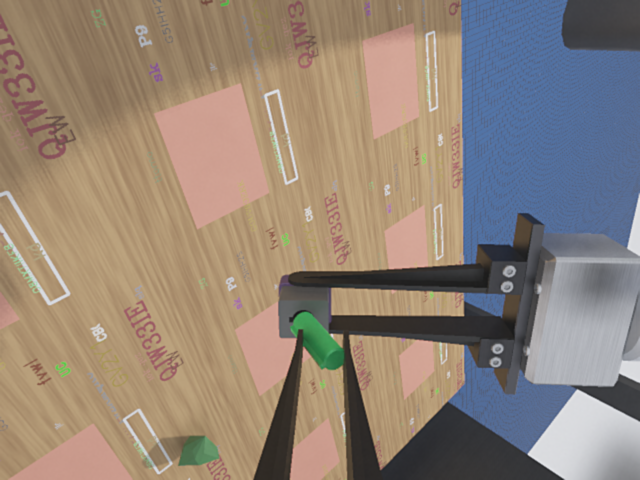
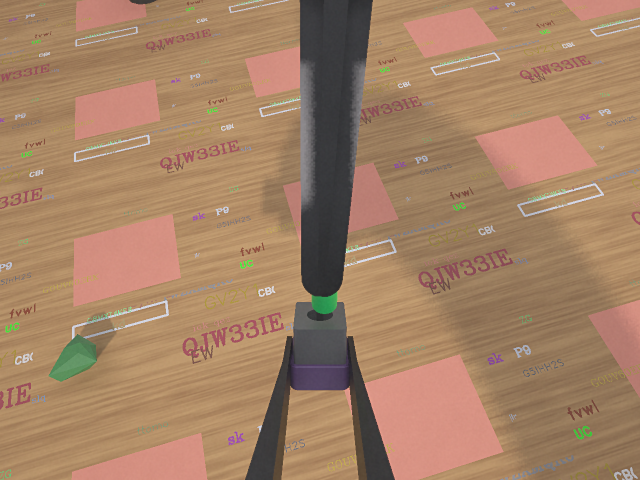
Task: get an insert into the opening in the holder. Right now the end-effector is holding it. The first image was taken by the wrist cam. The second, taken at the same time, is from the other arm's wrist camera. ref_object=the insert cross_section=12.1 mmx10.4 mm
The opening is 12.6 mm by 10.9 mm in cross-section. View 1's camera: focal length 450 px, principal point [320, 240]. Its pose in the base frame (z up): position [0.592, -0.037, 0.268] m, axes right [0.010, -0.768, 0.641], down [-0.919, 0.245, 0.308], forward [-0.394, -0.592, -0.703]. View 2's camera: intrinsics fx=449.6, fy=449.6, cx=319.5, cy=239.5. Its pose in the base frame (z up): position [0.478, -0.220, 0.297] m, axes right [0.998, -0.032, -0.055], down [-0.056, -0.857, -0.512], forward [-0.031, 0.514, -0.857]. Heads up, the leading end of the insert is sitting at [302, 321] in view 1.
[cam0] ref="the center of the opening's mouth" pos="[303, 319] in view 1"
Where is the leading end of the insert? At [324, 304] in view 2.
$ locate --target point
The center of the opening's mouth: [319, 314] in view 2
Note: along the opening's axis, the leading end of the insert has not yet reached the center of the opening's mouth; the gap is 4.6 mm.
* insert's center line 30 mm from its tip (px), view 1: [330, 354]
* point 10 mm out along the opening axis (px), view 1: [302, 330]
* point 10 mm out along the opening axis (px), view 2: [319, 292]
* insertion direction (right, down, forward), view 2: [0.00, 0.95, 0.31]
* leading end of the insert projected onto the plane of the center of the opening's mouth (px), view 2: [324, 314]
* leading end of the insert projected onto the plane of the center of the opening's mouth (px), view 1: [303, 316]

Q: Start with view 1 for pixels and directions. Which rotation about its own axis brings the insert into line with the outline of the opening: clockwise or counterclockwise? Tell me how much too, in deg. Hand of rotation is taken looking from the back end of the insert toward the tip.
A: clockwise, 18 degrees

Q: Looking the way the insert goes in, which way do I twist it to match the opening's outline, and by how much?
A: Clockwise, 18°

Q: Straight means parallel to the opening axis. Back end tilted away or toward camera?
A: toward

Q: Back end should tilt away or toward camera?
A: away

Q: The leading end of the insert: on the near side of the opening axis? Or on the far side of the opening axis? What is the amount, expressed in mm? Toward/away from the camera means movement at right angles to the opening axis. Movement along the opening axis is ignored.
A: near side, 1.8 mm

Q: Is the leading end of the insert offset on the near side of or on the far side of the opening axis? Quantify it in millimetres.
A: near side, 1.8 mm

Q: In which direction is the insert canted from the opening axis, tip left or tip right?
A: left

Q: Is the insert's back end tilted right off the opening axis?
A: yes
